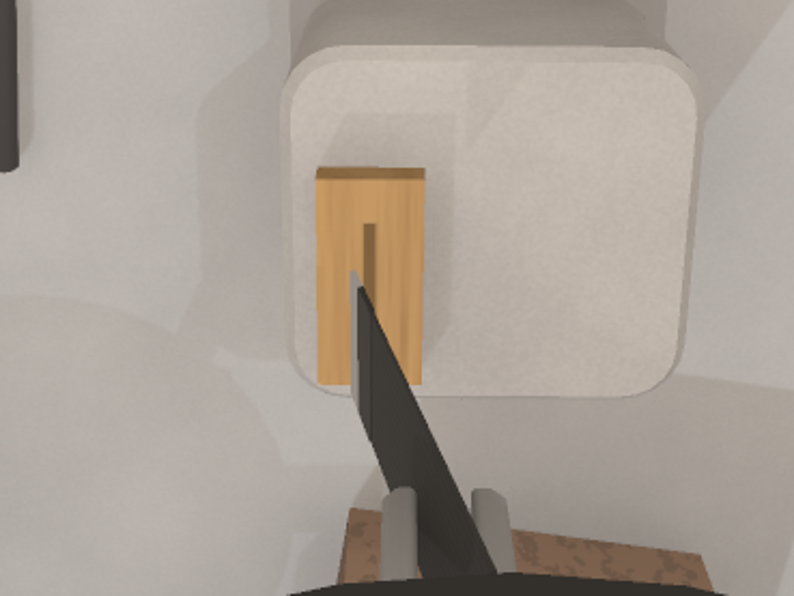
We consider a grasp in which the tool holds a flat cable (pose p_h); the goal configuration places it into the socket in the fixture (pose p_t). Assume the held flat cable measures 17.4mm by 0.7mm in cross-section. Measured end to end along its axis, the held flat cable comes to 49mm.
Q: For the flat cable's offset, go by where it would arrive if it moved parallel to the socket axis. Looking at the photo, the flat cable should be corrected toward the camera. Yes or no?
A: Yes
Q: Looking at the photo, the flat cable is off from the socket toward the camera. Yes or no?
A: No
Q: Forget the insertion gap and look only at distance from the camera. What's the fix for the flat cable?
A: Move it toward the camera.
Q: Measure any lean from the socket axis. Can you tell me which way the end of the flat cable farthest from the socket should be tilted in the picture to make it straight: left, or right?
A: Left
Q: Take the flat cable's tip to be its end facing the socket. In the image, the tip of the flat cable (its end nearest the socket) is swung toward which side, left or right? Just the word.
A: left
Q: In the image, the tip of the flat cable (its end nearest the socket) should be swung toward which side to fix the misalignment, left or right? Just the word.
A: right
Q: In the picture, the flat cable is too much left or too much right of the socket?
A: Too much left
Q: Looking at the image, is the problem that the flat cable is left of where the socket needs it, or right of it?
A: It's left of it.
